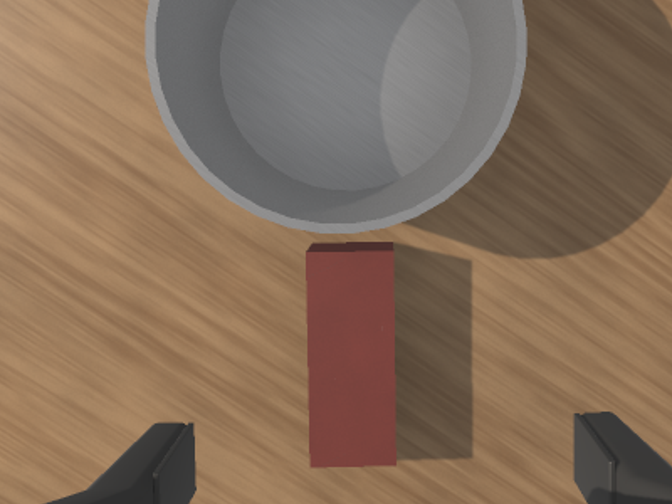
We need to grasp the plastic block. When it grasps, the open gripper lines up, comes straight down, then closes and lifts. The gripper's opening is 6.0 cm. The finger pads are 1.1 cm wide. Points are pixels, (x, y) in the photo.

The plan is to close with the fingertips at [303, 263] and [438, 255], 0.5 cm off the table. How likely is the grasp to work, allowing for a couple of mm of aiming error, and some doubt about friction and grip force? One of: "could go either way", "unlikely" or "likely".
likely
